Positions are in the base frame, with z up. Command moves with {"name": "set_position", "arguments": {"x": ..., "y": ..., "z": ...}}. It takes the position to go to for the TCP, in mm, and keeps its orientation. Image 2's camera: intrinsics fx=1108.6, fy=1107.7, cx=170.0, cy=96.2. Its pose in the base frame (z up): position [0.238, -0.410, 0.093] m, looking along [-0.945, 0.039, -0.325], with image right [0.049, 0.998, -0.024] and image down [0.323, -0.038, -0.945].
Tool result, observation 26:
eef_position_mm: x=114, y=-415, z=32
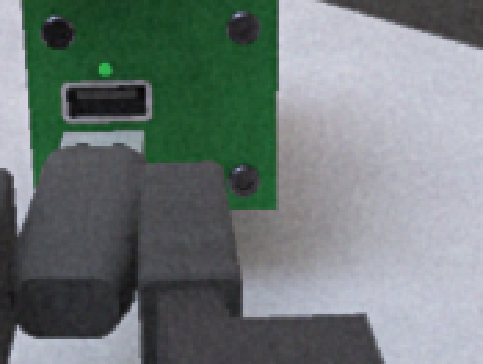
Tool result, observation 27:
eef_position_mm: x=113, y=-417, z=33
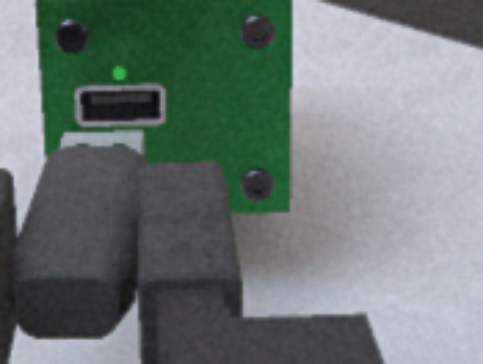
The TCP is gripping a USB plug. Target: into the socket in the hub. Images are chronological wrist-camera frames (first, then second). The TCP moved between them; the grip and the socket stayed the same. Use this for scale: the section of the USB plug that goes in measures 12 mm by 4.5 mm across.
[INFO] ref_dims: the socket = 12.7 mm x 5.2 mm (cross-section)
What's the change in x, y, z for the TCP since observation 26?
x=-1, y=-2, z=1
